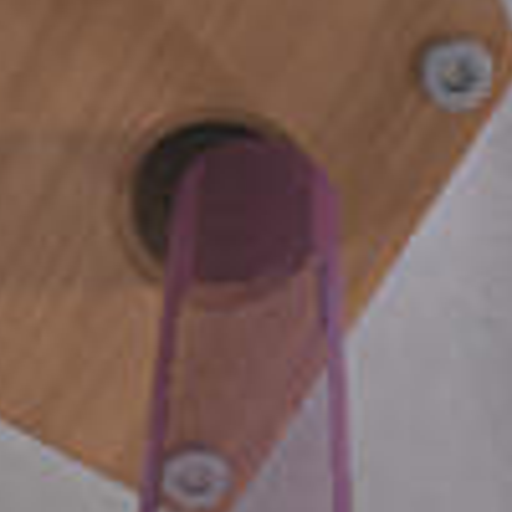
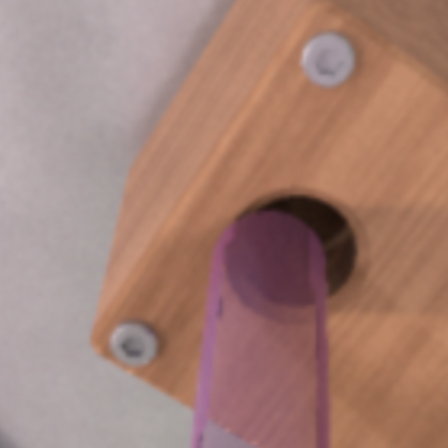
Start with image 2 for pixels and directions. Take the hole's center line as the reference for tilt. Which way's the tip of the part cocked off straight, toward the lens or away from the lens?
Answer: Away

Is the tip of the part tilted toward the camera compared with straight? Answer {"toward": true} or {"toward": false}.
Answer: {"toward": false}

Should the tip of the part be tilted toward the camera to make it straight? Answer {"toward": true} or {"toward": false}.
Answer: {"toward": true}

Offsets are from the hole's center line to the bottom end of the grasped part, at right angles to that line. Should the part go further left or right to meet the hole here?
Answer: right

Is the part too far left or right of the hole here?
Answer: left
